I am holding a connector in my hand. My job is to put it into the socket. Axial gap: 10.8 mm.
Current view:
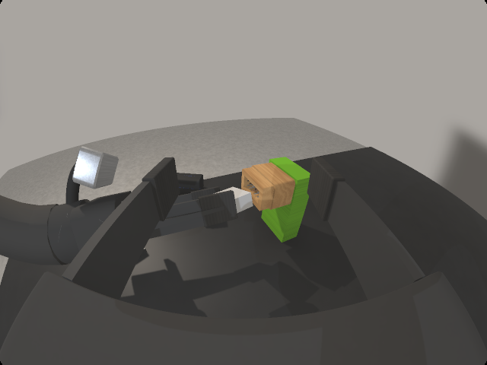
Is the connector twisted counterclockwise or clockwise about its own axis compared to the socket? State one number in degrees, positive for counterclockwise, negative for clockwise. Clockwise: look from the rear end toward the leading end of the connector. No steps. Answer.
18

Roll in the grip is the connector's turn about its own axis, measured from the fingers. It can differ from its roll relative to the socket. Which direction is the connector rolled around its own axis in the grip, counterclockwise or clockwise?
Clockwise

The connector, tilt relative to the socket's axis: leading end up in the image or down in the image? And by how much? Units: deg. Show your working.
Leading end at [242, 195]
10 mm back along its center line: [234, 198]
If it were straight, that would be at [233, 197]
The difference has a component of 1.3 px down in the image
At about 0.97 px/mm, that's 1.3 / 0.97 = 1.3 mm
Its rear end leans asin(1.3 / 10) = 7° that way, so its leading end points up in the image
So: Up, 7 deg

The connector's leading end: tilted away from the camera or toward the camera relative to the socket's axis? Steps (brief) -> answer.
If it were straight, the connector would be seen about 68° from end-on
It's seen about 60° from end-on
Its rear end leans 68 - 60 = 8° toward the camera, so its leading end points away from the camera
So: Away
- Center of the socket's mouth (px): [250, 188]
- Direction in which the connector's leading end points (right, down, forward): [0.80, -0.29, 0.52]
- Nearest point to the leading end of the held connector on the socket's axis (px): [241, 190]
